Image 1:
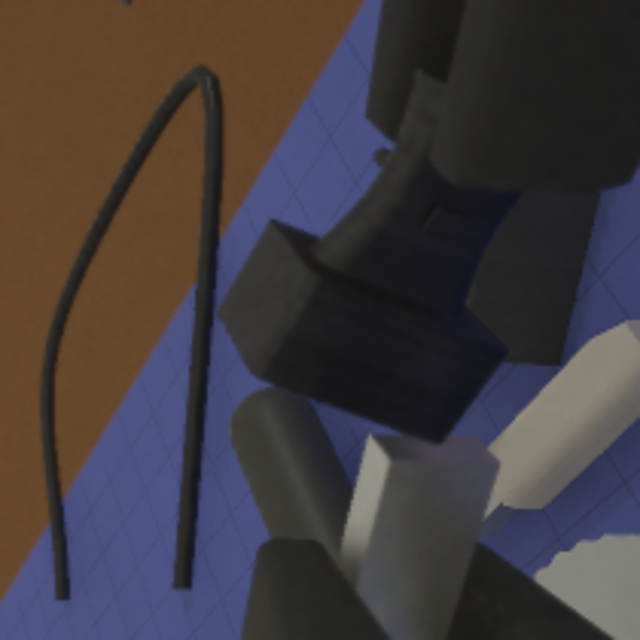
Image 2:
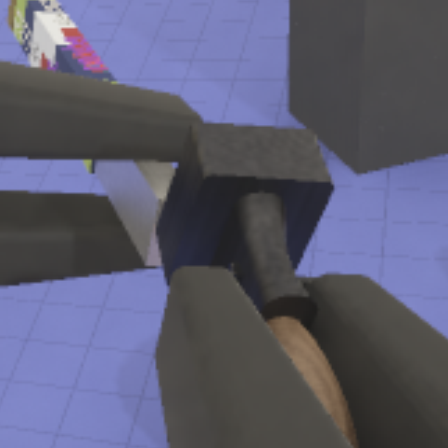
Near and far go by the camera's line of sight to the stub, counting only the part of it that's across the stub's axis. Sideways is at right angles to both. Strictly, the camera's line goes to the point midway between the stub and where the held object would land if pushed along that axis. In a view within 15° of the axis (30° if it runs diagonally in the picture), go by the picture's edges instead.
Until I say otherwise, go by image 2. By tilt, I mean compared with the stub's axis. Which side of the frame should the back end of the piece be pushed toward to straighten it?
Right
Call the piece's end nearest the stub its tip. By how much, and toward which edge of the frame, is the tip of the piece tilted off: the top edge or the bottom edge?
20° toward the top edge
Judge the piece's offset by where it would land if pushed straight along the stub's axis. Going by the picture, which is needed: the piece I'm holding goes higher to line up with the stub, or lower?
lower
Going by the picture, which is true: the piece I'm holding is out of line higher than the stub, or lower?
higher
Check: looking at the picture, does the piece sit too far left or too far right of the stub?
Too far right
